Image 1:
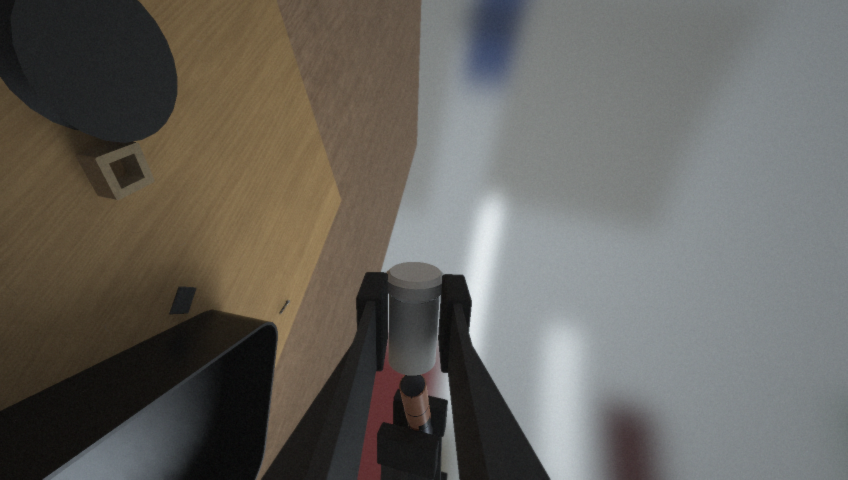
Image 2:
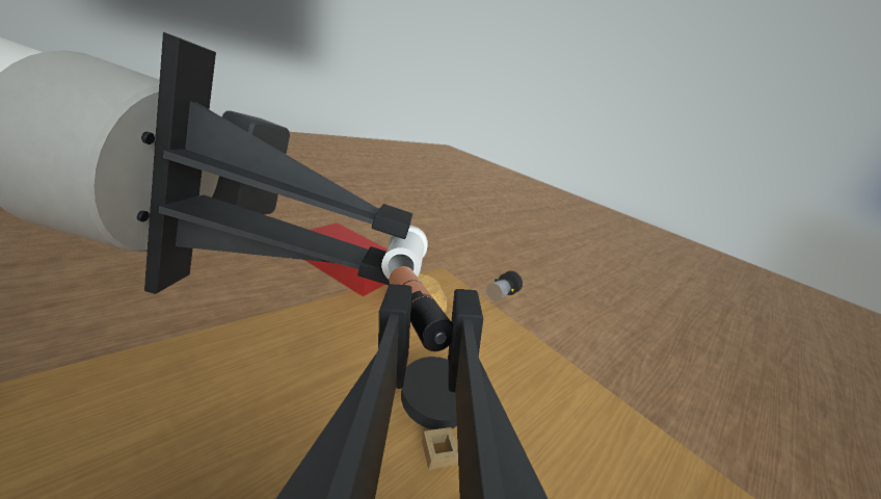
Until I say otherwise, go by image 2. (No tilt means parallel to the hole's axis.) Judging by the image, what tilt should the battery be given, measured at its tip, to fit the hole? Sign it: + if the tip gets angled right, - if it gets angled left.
20°
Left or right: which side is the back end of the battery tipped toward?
Right
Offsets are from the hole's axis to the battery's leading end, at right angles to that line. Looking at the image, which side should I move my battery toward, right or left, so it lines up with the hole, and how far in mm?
Left, 1.7 mm
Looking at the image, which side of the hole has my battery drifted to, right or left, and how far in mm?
Right, 1.7 mm
